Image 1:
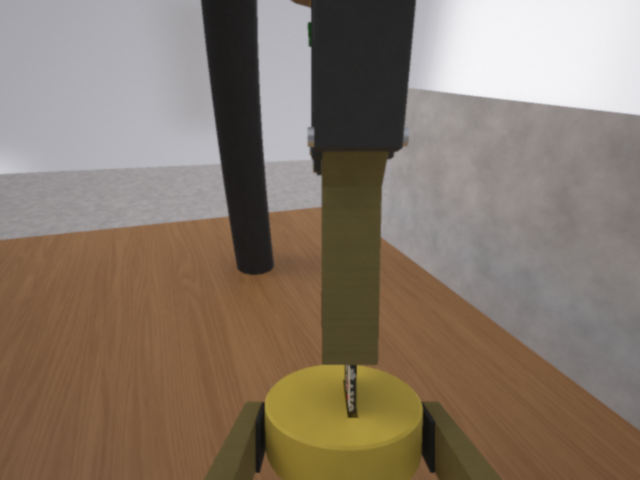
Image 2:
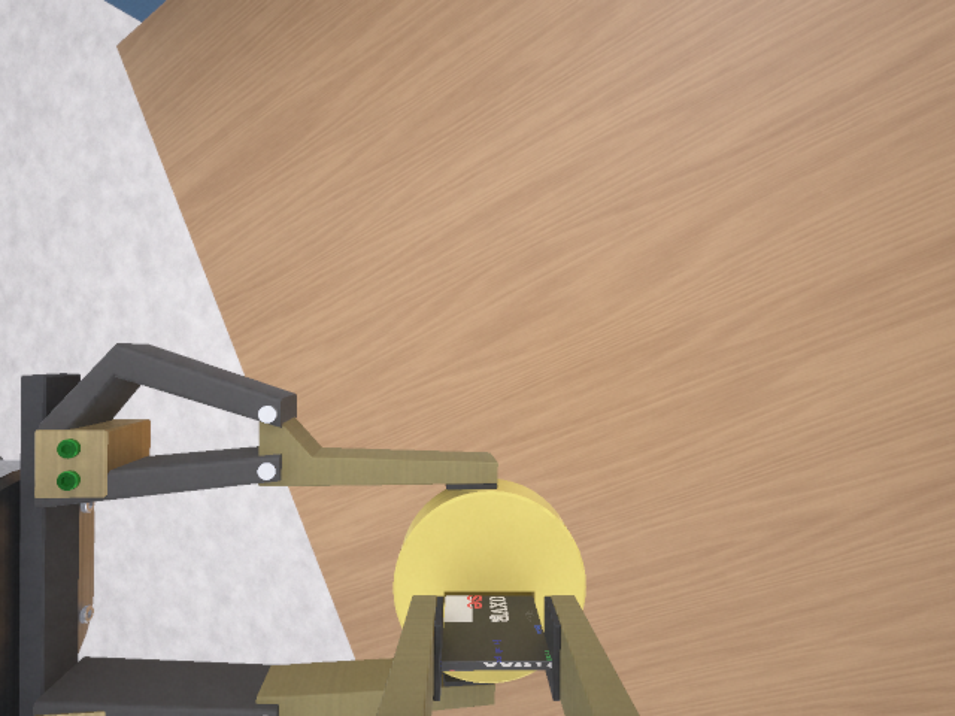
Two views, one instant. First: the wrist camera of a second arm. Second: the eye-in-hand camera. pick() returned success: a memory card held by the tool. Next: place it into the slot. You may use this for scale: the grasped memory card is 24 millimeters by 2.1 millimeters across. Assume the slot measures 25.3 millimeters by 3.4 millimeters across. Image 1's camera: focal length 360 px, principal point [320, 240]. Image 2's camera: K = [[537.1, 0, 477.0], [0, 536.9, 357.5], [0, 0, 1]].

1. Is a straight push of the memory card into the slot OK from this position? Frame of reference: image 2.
Yes. It's lined up and straight, so guide it straight in.
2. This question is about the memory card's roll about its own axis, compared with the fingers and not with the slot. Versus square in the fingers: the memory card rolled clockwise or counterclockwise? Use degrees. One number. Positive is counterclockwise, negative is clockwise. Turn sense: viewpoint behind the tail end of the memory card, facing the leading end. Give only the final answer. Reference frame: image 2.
0
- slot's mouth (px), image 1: [349, 396]
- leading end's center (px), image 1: [349, 394]
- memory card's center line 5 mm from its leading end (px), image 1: [350, 380]
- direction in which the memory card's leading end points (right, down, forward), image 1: [0.00, 1.00, 0.09]
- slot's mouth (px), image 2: [489, 597]
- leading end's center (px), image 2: [489, 599]
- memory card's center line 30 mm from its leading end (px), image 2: [496, 661]
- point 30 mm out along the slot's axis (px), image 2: [495, 658]
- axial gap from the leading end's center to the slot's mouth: 1 mm
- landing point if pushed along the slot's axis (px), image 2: [489, 597]
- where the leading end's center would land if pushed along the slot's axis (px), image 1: [349, 396]
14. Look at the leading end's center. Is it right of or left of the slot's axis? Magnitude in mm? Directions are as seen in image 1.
0 mm
